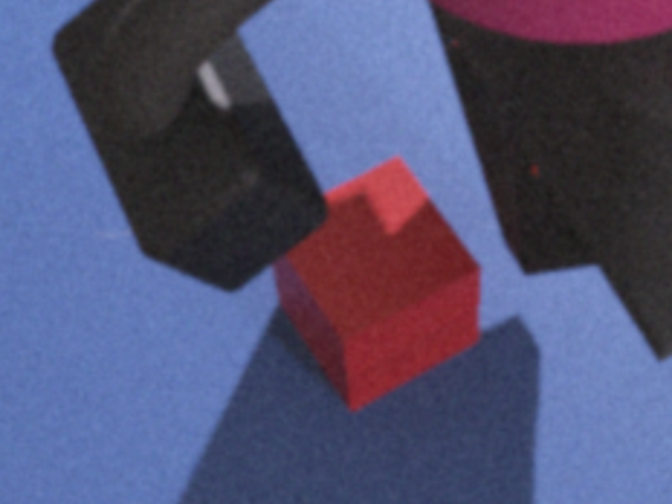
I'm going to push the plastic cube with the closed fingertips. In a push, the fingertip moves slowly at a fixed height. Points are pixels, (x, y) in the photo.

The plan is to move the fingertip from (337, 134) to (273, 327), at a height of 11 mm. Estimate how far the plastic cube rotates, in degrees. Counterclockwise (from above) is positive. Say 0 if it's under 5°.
30
